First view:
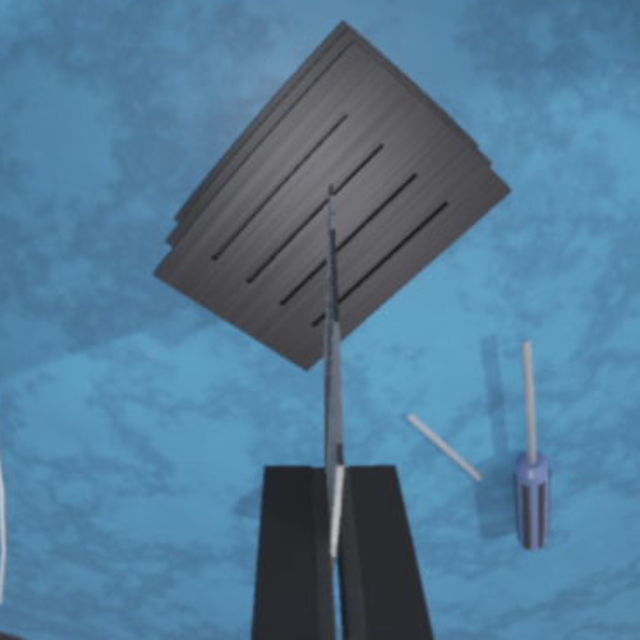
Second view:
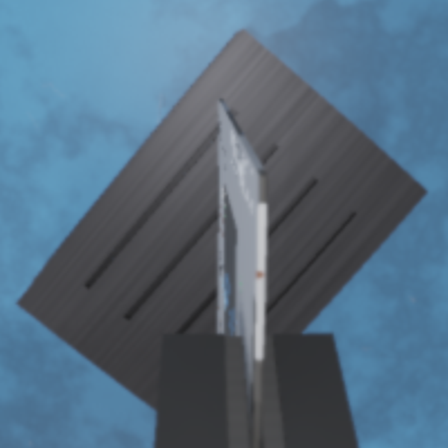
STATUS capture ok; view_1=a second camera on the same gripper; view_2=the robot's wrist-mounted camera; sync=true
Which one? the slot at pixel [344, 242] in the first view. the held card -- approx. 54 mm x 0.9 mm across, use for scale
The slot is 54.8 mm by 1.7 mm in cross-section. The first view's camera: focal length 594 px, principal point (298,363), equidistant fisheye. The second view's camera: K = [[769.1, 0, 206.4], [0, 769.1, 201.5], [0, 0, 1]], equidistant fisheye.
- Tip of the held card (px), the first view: (328,279)
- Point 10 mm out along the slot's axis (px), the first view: (346,261)
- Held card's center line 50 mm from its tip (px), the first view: (329,415)
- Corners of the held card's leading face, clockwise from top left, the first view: (329,189), (332,189), (326,356), (323,356)
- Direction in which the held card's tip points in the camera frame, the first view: [0.03, -0.64, 0.77]
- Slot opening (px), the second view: (199,234)
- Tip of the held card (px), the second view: (220,222)
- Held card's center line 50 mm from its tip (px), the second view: (236,303)
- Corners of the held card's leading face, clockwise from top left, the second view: (218,105), (222,105), (221,332), (217,332)
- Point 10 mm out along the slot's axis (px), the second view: (198,245)
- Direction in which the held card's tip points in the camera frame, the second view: [-0.03, -0.22, 0.97]
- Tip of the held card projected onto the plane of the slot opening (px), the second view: (219,212)
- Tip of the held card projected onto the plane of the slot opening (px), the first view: (326,258)
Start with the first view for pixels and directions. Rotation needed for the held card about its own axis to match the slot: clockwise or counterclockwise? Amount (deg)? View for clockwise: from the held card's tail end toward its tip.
Clockwise, 40.0°
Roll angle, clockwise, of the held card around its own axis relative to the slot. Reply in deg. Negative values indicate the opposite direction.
-40.0
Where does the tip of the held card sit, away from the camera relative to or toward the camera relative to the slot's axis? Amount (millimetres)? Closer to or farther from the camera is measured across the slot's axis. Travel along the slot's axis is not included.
Away, 4.5 mm
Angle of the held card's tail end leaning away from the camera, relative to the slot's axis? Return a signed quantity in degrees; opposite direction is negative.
-1.7
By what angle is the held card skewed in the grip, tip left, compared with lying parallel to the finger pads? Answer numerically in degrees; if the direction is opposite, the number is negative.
-1.8
